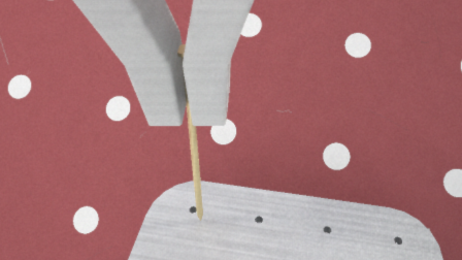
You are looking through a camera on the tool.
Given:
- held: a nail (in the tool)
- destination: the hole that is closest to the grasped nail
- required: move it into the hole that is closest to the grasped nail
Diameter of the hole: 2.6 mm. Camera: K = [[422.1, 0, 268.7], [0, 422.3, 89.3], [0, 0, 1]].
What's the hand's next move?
Swing the nail's back end 5 deg left and 8 deg towards the camera, pivoting on its tip. Shift the nail 2 mm left and 5 mm away from the camera. Then push it straight in.
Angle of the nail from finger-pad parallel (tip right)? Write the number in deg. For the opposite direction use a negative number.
-2
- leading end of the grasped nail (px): (200, 220)
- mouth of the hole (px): (193, 209)
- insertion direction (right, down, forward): [0.00, 0.71, 0.71]
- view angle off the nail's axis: 38 deg
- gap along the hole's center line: 0 mm
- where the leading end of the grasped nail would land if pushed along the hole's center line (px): (200, 220)
